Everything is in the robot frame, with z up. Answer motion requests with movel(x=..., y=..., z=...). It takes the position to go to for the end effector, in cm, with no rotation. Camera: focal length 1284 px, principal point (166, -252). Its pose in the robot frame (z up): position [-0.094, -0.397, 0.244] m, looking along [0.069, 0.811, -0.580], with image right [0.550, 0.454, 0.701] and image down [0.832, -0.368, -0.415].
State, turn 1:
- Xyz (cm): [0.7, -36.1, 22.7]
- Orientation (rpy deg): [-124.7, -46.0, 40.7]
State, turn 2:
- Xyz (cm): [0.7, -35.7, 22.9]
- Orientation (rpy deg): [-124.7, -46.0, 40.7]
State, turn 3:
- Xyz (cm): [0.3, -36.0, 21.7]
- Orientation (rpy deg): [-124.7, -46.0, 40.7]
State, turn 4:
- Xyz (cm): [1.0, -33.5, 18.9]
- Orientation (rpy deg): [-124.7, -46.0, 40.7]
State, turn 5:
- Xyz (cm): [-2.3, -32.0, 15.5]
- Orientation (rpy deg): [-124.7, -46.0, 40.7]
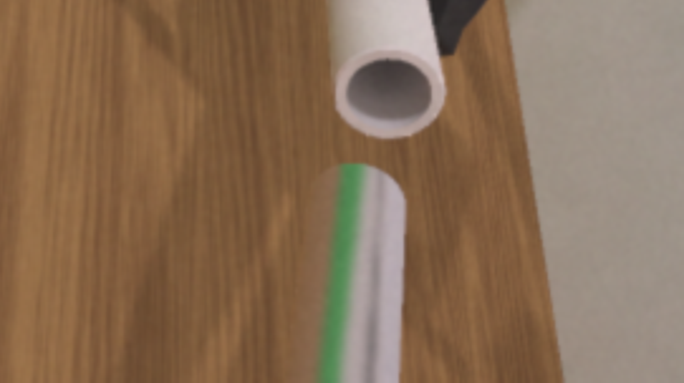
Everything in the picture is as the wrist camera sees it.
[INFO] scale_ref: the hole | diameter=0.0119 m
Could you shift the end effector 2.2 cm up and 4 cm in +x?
movel(x=1.7, y=-32.0, z=17.7)
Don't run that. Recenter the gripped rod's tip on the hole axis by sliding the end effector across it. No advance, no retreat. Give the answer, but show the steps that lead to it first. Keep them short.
Now at [-2.3, -32.0, 15.5]
Move by [0.4, 0.2, 0.4]
x: -2.3 + 0.4 = -1.9
y: -32.0 + 0.2 = -31.8
z: 15.5 + 0.4 = 15.9
=> movel(x=-1.9, y=-31.8, z=15.9)
